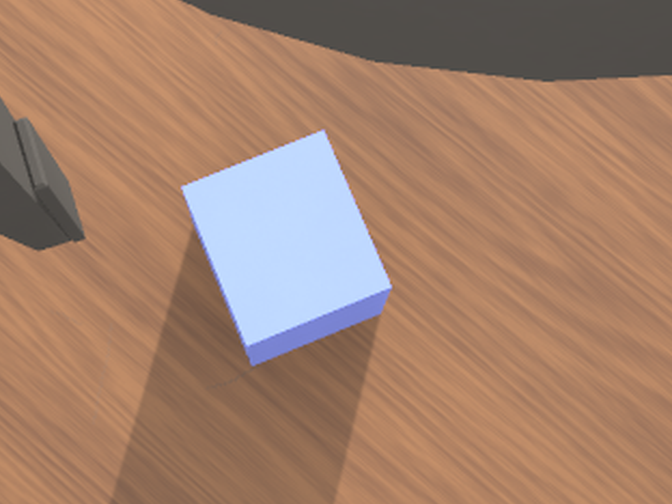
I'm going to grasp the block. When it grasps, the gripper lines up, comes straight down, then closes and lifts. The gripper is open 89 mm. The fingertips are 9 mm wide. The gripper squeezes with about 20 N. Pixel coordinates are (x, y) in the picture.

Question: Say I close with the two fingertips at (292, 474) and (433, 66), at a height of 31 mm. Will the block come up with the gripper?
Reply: No
